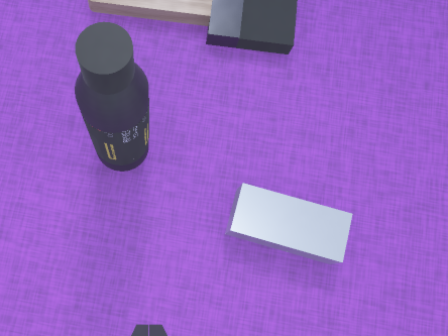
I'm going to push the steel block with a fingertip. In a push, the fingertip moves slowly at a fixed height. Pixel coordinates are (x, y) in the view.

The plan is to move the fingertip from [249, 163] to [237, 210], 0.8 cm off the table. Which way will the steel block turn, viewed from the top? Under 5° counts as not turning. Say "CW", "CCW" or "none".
CCW
